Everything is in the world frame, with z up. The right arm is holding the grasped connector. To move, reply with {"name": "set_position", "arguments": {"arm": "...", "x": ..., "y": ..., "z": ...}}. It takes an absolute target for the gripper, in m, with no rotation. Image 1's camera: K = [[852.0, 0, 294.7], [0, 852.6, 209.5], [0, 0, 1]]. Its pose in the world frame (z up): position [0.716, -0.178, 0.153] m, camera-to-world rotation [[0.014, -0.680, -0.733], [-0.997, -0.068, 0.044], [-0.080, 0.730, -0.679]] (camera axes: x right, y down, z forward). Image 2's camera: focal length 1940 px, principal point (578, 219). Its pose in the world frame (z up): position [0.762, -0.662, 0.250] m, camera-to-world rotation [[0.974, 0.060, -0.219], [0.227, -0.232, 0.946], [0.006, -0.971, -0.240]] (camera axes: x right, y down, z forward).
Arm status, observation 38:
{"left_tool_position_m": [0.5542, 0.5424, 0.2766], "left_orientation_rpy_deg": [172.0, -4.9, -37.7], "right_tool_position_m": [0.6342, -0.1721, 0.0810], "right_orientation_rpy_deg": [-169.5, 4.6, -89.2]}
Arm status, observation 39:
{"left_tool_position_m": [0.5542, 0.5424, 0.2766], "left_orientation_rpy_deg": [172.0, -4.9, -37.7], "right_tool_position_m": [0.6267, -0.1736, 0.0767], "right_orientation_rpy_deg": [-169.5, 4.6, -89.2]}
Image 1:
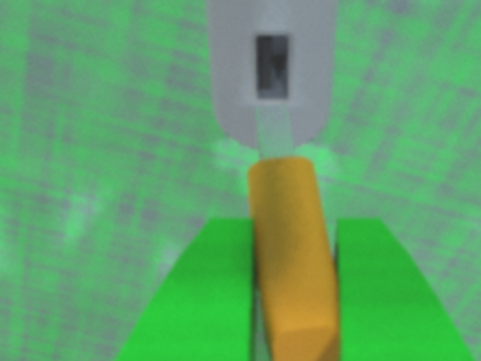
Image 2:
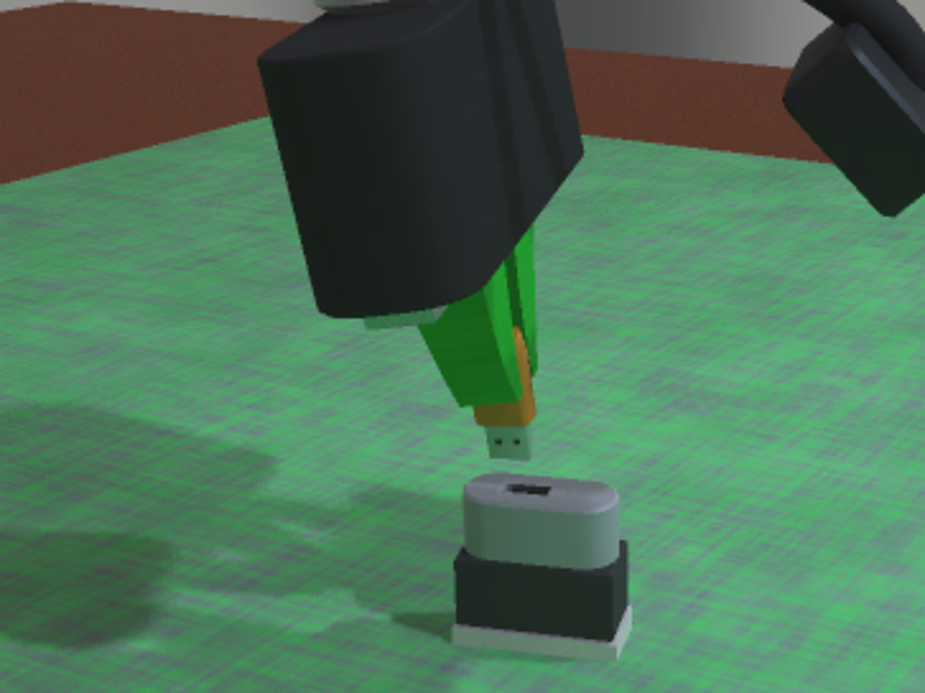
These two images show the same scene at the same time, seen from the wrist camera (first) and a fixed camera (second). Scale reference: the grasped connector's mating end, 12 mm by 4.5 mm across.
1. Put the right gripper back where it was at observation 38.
{"name": "set_position", "arguments": {"arm": "right", "x": 0.6342, "y": -0.1721, "z": 0.0810}}
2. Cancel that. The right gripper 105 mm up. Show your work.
Now at [0.6267, -0.1736, 0.0767]
Move by [0.0000, 0.0000, 0.1050]
x: 0.6267 + 0.0000 = 0.6267
y: -0.1736 + 0.0000 = -0.1736
z: 0.0767 + 0.1050 = 0.1817
Answer: {"name": "set_position", "arguments": {"arm": "right", "x": 0.6267, "y": -0.1736, "z": 0.1817}}
